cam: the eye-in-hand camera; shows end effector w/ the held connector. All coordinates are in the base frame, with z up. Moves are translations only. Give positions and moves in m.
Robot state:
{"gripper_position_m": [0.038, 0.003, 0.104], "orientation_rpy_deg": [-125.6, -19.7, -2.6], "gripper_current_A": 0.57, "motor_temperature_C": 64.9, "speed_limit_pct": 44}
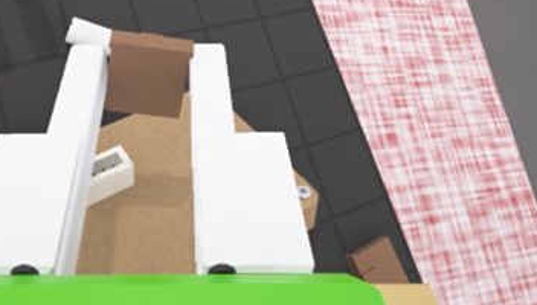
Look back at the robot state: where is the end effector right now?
[0.038, 0.003, 0.104]
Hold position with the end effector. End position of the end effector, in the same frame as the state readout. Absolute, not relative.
[0.038, 0.003, 0.104]
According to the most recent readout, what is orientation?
[-125.6, -19.7, -2.6]
